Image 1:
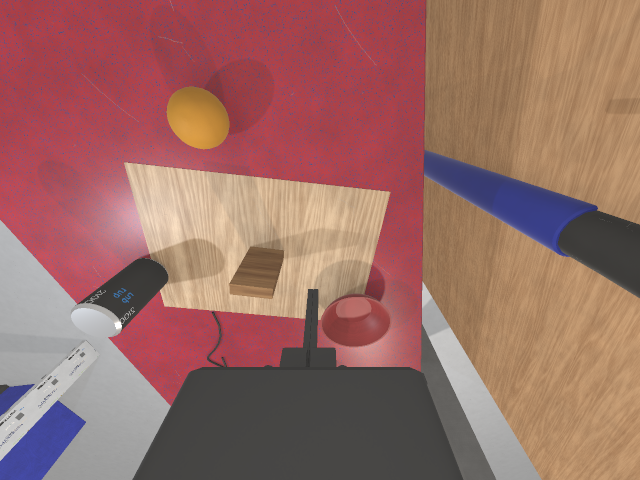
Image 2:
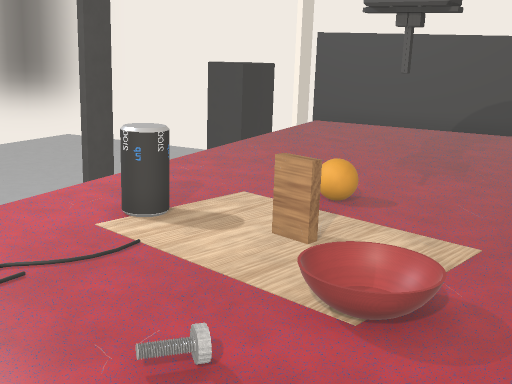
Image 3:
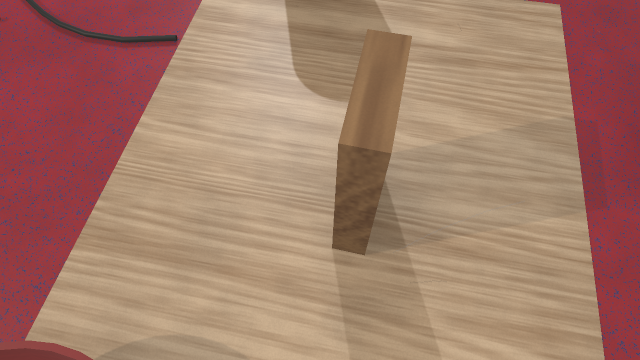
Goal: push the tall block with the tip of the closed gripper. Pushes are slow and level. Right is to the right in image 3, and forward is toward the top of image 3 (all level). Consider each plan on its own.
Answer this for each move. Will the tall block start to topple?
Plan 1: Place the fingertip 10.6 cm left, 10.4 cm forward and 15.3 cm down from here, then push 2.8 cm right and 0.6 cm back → Yes
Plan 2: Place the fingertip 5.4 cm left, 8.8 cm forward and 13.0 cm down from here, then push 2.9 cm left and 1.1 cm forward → Yes
